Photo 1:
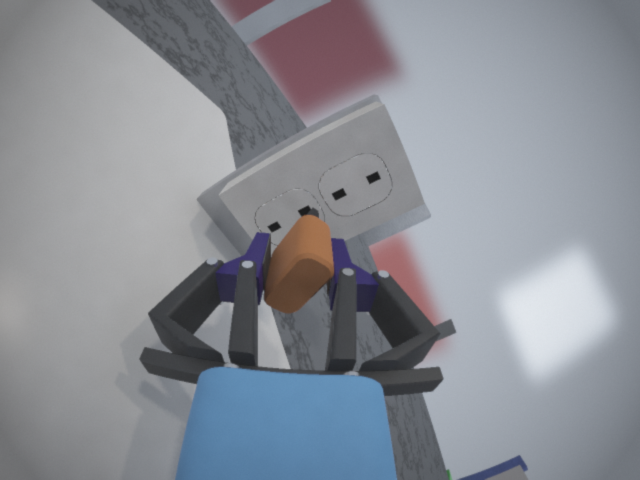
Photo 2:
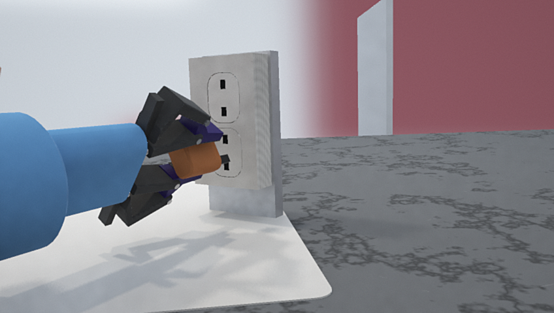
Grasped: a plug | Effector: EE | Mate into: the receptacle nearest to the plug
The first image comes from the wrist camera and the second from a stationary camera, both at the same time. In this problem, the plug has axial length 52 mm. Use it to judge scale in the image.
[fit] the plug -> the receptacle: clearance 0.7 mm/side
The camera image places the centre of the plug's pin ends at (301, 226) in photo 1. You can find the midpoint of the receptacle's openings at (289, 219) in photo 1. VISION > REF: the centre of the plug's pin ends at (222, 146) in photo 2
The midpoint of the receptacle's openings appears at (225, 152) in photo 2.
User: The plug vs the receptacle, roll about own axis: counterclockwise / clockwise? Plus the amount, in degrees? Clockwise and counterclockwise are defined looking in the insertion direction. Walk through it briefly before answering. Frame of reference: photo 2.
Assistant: Across its tip, its midline runs from (216, 129) to (229, 162)
Matched to the receptacle, that would run from (221, 128) to (223, 163)
So it's rolled about 25° counterclockwise
Final answer: counterclockwise, 25°
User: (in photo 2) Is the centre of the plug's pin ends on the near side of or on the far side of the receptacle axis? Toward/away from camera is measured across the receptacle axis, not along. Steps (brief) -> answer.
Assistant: Photo 2: tip at (222, 146), receptacle at (225, 152)
Photo 1: tip at (301, 226), receptacle at (289, 219)
Let g be the gap along the axis, d the offset away from photo 2's camera, and s the offset downward in photo 2
s ≈ -5.8 mm
In photo 2 it looks 1.5 mm out along the axis: 0.63 g + 0.78 d + 0.01 s = 1.5
In photo 1 it looks 3.0 mm out along the axis: 0.48 g - 0.56 d + 0.67 s = 3.0
Solving: g = 8.6 mm, d = -4.9 mm
Final answer: near side
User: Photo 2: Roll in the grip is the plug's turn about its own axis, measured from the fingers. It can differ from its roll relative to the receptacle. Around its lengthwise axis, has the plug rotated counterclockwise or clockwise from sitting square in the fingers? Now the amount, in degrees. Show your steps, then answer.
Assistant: Across its tip, its midline runs from (216, 129) to (229, 162)
Square in the fingers, that would run from (210, 135) to (234, 156)
So it's rolled about 31° clockwise
Final answer: clockwise, 31°
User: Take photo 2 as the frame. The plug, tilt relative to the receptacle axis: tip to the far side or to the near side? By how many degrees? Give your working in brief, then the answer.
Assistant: If it were straight, the plug would be seen about 39° from end-on
It's seen about 39° from end-on
Its tail end leans 39 - 39 = 0°
Final answer: 0°
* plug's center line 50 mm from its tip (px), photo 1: (296, 285)
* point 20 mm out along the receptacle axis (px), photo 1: (286, 236)
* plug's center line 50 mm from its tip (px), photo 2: (178, 153)
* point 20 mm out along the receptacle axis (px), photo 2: (210, 155)
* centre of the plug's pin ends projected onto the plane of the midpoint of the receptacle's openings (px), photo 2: (229, 144)
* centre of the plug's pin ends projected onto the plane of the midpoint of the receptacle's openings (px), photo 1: (301, 219)
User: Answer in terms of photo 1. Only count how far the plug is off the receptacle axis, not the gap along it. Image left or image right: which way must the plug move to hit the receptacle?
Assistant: Image left
